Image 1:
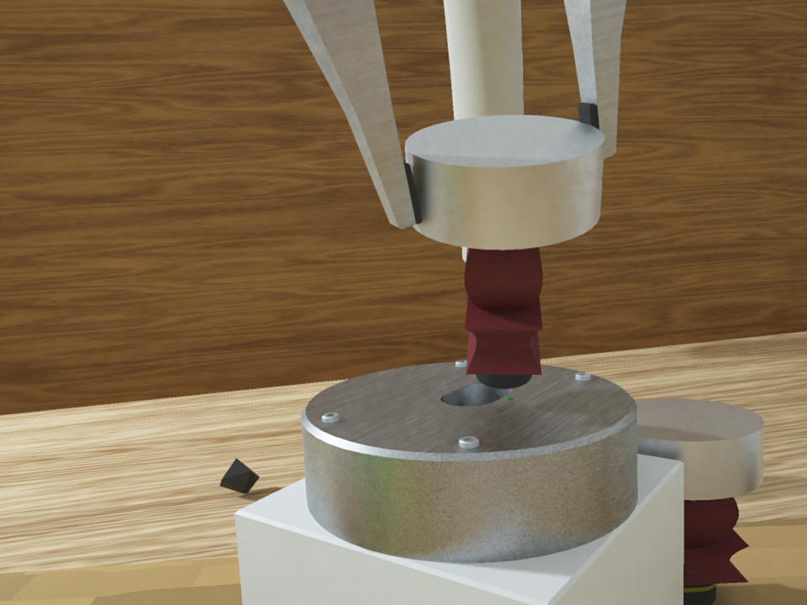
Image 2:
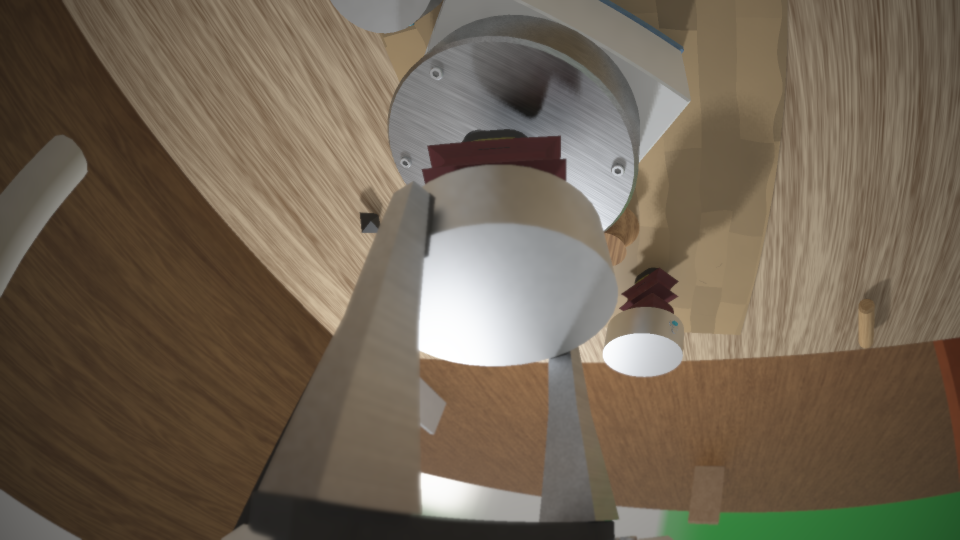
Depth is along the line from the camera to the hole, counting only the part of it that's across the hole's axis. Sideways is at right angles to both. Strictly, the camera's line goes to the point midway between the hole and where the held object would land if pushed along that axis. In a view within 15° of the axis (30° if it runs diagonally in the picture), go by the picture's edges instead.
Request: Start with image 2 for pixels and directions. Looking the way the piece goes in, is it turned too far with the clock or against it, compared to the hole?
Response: Against it
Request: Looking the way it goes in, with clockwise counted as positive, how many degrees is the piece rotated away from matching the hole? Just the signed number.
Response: -28
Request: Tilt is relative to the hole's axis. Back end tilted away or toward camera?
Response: toward
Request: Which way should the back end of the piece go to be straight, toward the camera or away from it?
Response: Away from the camera, by 10°.
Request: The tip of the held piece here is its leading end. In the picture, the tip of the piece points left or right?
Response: left
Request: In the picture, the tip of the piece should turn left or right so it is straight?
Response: right
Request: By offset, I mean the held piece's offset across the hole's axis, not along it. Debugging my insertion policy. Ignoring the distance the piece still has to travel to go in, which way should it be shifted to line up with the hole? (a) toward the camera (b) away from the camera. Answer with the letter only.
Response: b
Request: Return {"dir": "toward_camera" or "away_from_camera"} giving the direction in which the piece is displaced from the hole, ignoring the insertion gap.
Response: {"dir": "toward_camera"}
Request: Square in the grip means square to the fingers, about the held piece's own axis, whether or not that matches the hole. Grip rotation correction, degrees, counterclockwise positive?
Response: +31°
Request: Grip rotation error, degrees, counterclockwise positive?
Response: -31°
